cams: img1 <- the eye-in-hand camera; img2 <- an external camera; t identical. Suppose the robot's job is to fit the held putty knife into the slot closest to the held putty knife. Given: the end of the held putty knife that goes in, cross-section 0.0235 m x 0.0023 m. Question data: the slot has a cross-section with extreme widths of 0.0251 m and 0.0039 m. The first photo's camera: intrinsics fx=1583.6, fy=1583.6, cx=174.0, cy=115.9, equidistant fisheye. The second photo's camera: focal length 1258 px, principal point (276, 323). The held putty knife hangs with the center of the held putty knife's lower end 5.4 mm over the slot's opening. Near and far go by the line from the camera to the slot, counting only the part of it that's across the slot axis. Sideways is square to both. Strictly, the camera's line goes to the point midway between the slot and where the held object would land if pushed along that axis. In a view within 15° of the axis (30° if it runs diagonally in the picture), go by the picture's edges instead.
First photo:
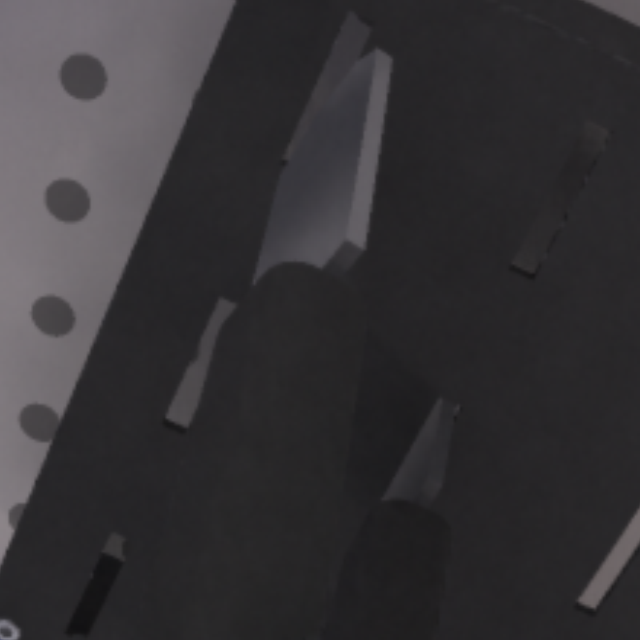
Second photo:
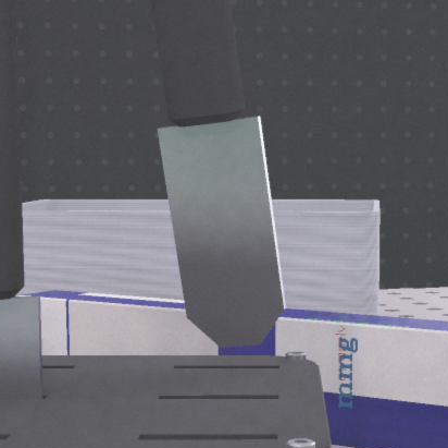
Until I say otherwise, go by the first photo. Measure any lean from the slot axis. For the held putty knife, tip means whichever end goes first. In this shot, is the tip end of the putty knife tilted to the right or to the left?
It's tilted to the left.

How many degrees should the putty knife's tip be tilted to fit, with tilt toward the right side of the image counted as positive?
6°

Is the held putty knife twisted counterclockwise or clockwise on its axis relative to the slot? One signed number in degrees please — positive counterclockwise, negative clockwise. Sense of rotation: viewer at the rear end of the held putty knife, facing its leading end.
-11

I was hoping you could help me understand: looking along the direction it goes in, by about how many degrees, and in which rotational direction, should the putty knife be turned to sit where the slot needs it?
11° counterclockwise

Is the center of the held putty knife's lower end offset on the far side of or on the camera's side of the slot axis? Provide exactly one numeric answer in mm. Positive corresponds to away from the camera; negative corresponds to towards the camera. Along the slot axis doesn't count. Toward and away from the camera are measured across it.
-4

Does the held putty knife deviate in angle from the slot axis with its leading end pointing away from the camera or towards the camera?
Towards

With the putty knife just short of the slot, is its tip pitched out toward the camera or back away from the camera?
Out toward the camera
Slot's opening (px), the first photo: (326, 94)
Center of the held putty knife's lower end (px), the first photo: (340, 89)
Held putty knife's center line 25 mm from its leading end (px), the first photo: (321, 185)
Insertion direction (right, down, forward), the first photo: [0.24, -0.33, 0.91]
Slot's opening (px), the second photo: (226, 366)
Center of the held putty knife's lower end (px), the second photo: (240, 345)
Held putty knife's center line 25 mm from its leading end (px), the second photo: (225, 241)
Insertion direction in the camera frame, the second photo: [0.00, 0.99, 0.14]
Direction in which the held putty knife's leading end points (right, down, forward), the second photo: [0.13, 0.96, 0.24]
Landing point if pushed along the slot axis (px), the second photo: (241, 368)
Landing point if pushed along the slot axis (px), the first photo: (346, 77)
